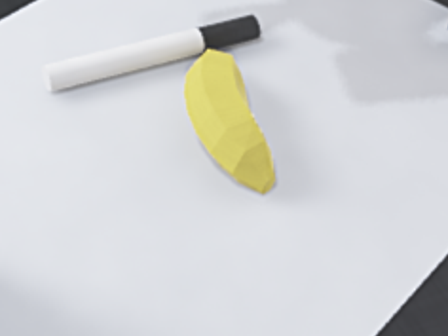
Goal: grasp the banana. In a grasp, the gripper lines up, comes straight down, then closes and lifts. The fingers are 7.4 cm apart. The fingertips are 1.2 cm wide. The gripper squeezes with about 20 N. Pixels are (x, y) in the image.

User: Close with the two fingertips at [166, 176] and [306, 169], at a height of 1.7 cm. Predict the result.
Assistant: A finger catches its edge, and pushes it aside.
